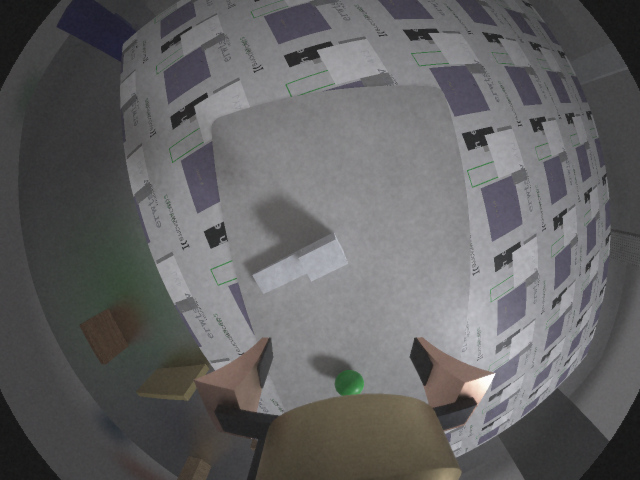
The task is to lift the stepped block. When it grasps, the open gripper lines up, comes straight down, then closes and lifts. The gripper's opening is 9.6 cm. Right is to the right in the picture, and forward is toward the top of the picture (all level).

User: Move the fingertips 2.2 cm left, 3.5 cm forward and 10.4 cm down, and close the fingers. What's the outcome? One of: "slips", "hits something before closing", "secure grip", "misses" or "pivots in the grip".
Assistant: secure grip

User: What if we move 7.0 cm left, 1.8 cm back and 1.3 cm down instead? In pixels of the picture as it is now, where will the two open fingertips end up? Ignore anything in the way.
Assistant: (199, 345) and (312, 360)

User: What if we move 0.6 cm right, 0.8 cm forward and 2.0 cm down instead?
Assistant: (285, 324) and (412, 323)

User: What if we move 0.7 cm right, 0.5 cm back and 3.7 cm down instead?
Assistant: (290, 326) and (404, 325)

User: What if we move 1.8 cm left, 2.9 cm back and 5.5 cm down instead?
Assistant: (269, 335) and (370, 338)

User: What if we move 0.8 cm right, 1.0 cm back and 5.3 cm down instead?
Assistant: (294, 321) and (398, 321)

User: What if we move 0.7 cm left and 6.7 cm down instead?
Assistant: (281, 305) and (382, 307)

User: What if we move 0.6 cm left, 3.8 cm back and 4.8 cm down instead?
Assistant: (280, 348) and (381, 349)

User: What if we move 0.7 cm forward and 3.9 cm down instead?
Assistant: (282, 312) and (397, 313)
